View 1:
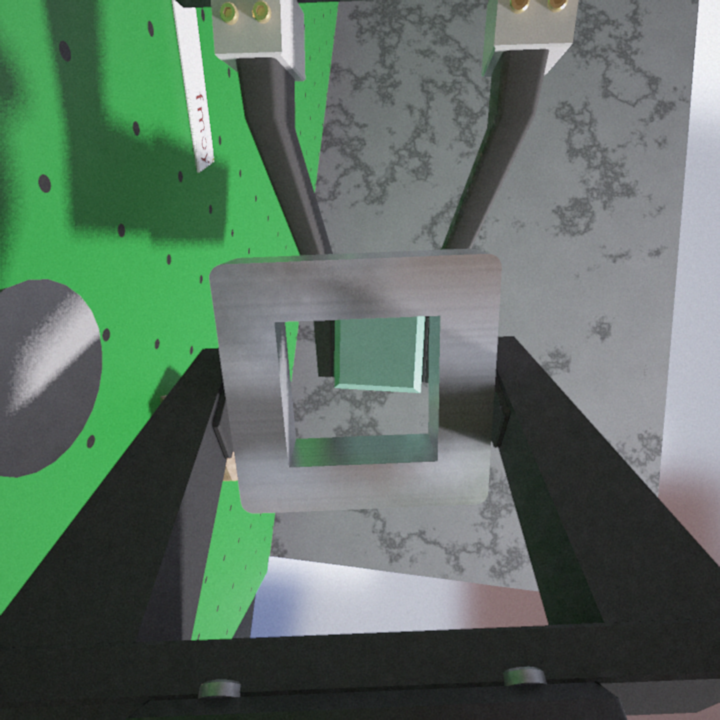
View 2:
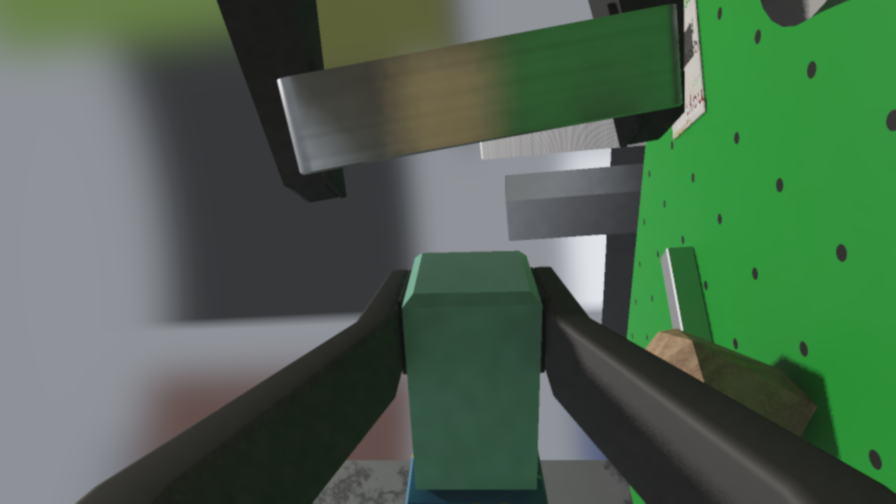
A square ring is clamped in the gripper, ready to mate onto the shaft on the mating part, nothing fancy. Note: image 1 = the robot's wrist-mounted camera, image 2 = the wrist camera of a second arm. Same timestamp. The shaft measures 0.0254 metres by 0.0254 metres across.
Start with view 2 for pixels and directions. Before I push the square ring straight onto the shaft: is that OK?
No. Tilt the square ring's tail end 8° to the right and 5° nearer to the camera, pivoting on its leading end. Roll it 3° clockwise, as seen from its tail end. Then slide it straight on.
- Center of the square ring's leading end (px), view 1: [359, 374]
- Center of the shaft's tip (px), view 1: [377, 349]
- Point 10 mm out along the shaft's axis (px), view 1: [374, 356]
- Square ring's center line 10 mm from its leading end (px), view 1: [360, 390]
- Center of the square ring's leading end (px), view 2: [477, 135]
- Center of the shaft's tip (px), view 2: [470, 270]
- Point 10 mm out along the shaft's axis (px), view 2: [469, 223]
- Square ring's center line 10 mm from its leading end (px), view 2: [468, 80]
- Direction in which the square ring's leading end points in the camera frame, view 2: [0.18, 0.95, 0.25]
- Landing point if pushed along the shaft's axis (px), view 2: [479, 269]
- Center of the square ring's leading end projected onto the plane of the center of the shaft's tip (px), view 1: [371, 350]
